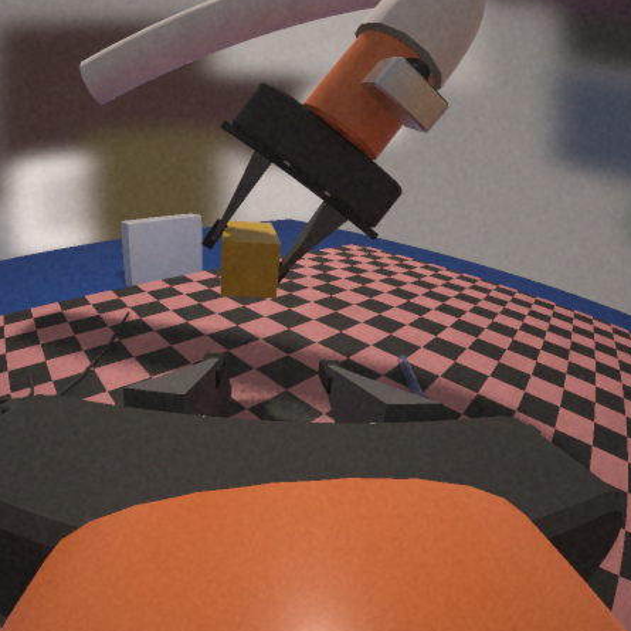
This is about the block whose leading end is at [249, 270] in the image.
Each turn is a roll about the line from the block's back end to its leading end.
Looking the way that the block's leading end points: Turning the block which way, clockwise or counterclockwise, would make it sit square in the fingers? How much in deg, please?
31.8° counterclockwise
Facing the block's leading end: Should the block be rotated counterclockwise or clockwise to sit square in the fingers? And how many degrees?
31.8° clockwise
